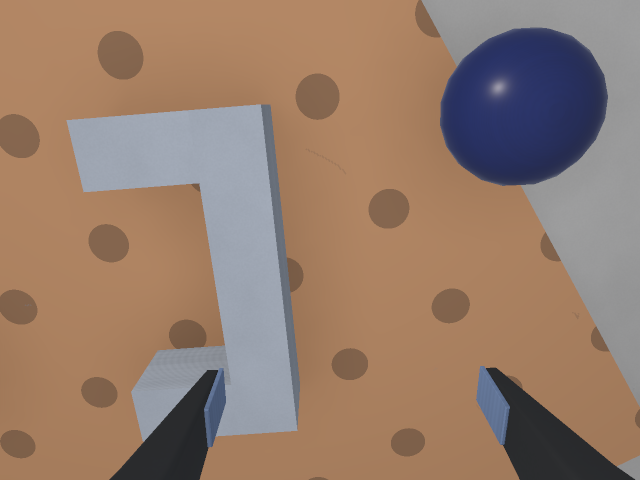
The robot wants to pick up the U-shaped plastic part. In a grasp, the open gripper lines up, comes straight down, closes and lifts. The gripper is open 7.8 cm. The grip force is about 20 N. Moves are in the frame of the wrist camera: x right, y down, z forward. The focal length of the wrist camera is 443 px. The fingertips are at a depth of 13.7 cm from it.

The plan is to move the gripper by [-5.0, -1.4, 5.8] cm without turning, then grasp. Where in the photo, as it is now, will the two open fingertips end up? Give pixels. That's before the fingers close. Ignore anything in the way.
[139, 309] and [316, 307]

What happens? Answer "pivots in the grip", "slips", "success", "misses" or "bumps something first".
success

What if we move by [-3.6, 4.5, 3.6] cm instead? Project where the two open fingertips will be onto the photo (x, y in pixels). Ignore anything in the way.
[151, 470] and [351, 469]

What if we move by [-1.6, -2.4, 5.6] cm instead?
[216, 288] and [395, 287]
